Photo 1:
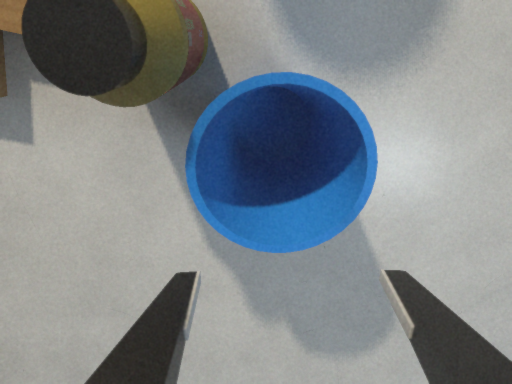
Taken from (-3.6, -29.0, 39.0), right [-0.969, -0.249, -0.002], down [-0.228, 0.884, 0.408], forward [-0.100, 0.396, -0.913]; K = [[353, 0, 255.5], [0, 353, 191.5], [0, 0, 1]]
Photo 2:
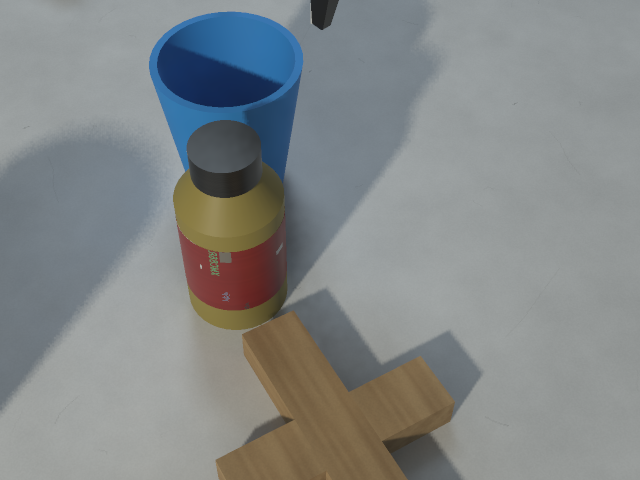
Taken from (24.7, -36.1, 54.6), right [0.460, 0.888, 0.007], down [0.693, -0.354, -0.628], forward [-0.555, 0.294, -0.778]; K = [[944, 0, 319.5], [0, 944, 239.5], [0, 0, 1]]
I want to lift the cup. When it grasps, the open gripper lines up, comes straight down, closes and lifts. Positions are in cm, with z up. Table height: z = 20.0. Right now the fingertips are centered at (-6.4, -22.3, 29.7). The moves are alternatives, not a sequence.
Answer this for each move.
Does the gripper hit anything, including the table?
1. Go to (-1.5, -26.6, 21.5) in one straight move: Yes
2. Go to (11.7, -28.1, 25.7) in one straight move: Yes
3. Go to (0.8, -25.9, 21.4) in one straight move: Yes
